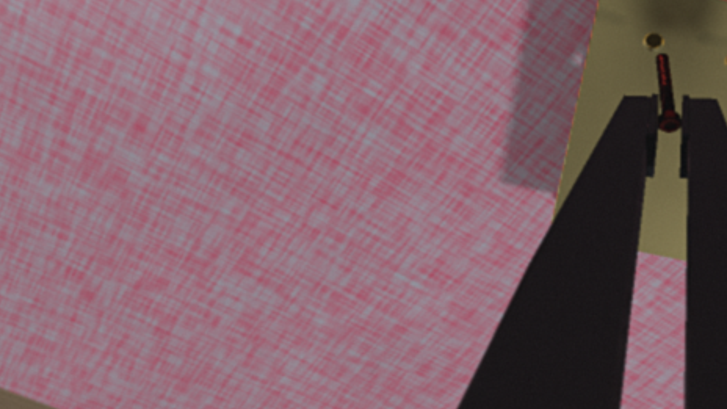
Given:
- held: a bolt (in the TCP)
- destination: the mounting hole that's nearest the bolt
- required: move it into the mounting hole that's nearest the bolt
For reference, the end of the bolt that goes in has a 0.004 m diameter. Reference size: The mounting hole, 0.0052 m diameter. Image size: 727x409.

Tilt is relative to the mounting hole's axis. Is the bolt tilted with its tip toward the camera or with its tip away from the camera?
It's tilted 14° with its tip toward the camera.
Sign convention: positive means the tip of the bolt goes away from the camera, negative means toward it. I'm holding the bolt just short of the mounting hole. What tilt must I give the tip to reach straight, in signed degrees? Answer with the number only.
14
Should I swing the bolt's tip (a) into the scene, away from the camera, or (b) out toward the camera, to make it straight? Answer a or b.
a
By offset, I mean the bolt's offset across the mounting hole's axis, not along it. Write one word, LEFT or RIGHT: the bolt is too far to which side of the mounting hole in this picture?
RIGHT
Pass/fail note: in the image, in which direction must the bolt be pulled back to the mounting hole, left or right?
Left
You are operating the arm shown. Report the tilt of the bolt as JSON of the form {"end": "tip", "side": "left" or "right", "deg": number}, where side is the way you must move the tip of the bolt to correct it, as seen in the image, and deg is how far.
{"end": "tip", "side": "right", "deg": 9}
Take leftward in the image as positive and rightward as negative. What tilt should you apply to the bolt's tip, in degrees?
-9°
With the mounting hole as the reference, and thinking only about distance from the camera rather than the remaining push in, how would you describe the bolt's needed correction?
Further from the camera
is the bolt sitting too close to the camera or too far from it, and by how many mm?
too close to the camera, 1.1 mm
